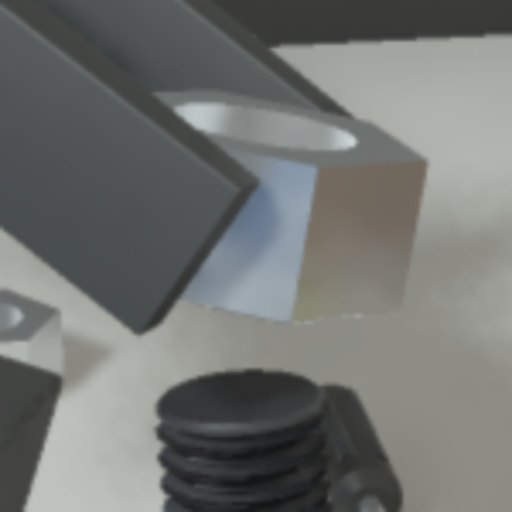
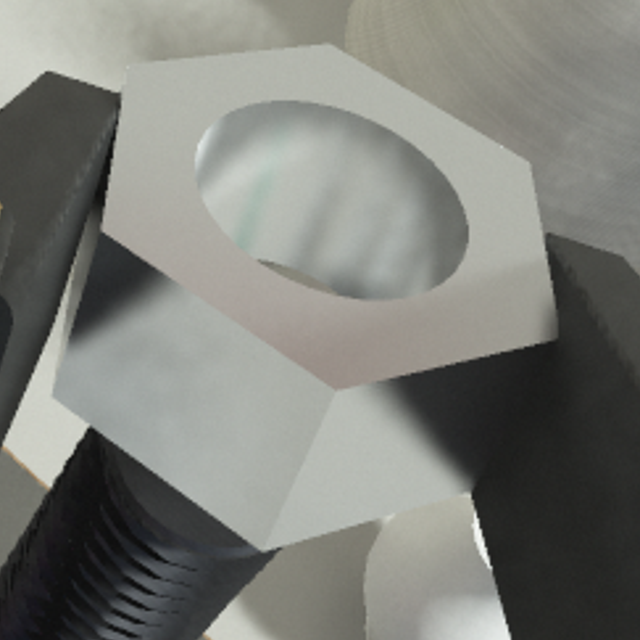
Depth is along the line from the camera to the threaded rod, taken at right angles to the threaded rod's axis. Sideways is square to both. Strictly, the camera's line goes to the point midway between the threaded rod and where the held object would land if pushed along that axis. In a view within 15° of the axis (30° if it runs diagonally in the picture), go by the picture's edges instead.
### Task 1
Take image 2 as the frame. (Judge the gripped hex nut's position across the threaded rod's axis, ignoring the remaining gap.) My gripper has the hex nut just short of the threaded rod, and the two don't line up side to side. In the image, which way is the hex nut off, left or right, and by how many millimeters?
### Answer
Left, 1.1 mm
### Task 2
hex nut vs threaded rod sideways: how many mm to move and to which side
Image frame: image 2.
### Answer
1.1 mm, right
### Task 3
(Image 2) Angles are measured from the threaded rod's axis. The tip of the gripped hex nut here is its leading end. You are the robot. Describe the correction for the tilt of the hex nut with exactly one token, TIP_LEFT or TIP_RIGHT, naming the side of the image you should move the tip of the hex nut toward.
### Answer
TIP_LEFT
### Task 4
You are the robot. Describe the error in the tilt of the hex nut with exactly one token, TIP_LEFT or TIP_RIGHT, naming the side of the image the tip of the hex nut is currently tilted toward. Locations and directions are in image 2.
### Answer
TIP_RIGHT
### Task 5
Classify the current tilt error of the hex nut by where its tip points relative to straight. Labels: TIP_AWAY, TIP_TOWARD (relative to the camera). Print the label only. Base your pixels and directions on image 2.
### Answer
TIP_TOWARD
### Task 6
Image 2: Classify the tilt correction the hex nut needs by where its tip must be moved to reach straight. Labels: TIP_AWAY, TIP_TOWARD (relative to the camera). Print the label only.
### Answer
TIP_AWAY
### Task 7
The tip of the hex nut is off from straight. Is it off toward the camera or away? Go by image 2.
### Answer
toward
